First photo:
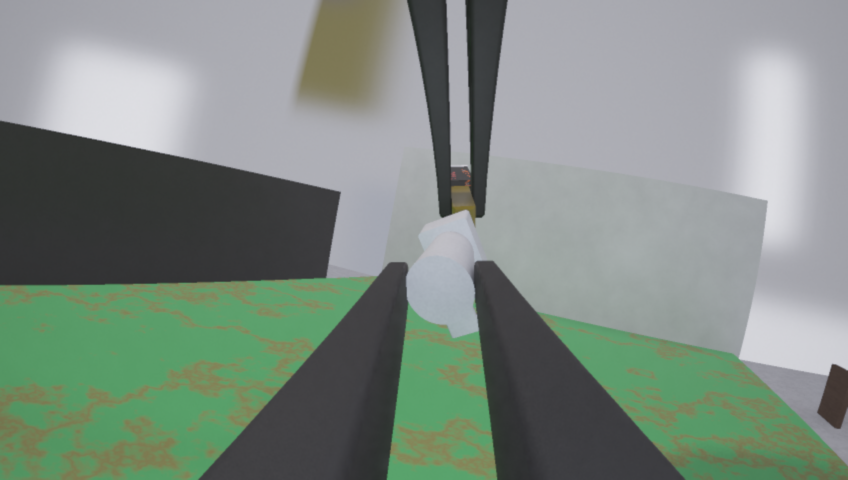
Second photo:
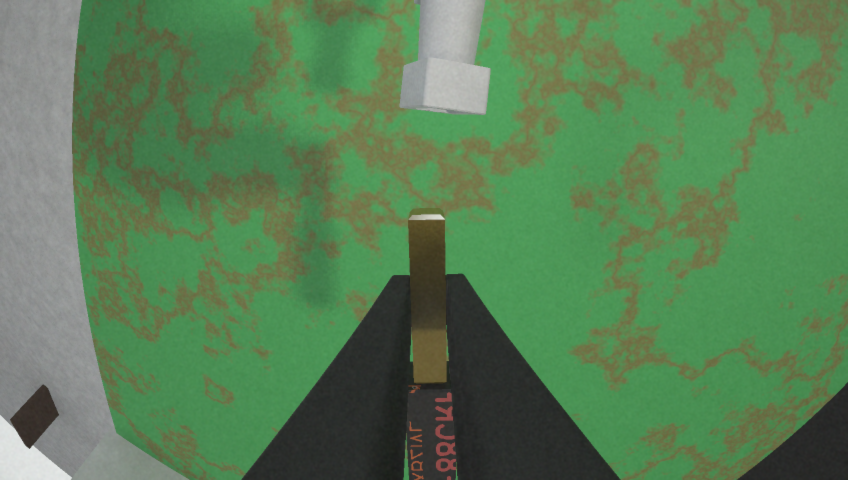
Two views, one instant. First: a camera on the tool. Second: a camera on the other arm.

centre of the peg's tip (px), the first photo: (464, 221)
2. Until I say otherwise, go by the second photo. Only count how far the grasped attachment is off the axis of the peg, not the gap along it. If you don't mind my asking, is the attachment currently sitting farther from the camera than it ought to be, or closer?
farther
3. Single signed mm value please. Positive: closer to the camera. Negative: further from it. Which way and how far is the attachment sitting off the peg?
-0.9
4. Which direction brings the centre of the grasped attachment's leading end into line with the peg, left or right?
left
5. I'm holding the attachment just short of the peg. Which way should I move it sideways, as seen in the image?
Left.
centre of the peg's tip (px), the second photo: (426, 211)
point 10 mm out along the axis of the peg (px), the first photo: (465, 228)
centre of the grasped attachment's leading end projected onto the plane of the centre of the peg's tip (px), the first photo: (453, 224)
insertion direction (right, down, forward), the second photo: [0.02, 0.97, 0.23]
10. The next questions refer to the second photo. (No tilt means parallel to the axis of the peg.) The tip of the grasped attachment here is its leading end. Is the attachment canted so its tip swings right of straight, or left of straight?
Left
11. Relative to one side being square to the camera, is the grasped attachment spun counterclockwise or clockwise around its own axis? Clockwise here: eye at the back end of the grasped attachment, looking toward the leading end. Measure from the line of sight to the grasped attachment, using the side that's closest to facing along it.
counterclockwise
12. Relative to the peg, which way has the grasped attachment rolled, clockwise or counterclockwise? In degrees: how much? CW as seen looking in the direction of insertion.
21 degrees counterclockwise
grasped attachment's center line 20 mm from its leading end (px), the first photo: (449, 262)
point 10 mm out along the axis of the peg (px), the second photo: (425, 171)
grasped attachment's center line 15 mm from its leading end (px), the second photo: (447, 52)
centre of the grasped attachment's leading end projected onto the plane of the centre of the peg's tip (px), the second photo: (442, 210)
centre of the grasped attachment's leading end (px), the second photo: (440, 110)
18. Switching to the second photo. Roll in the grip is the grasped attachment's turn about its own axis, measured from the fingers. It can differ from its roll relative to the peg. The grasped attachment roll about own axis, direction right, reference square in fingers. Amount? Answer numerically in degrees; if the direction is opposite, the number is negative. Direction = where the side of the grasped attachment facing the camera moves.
21
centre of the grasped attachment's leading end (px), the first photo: (455, 243)
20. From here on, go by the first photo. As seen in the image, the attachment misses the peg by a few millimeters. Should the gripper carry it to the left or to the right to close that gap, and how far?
To the right, 4.1 mm
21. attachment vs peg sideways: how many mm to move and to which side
4.1 mm, right
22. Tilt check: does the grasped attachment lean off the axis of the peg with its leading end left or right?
right
